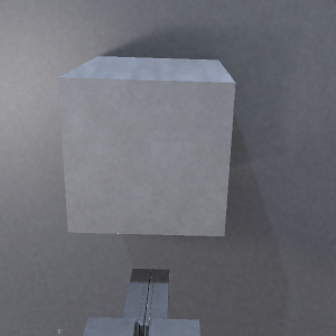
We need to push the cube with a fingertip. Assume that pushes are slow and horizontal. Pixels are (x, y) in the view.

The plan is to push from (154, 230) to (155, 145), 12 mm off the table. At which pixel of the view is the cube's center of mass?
(153, 134)

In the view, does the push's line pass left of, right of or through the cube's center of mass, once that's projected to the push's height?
Through it

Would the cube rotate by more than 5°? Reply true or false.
false
